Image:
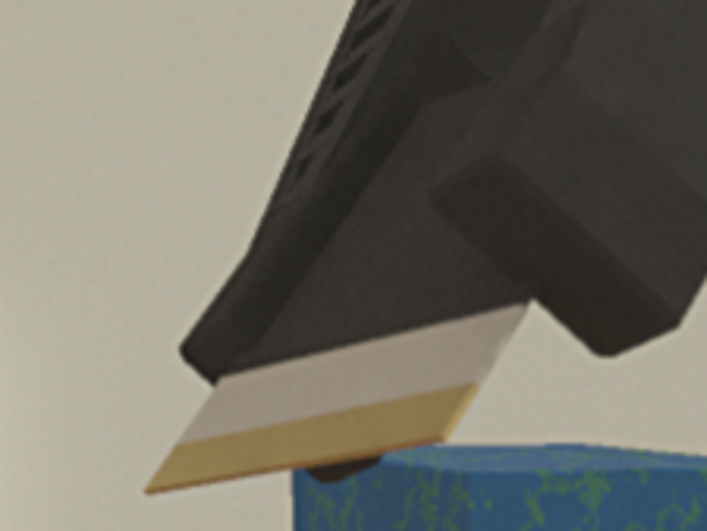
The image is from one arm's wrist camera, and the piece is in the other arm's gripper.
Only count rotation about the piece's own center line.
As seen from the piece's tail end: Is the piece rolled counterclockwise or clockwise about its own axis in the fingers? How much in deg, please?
11° counterclockwise

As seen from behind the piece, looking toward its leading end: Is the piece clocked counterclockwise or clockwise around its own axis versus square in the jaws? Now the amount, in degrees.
11° counterclockwise

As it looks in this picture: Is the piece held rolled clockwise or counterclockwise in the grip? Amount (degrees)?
11° clockwise
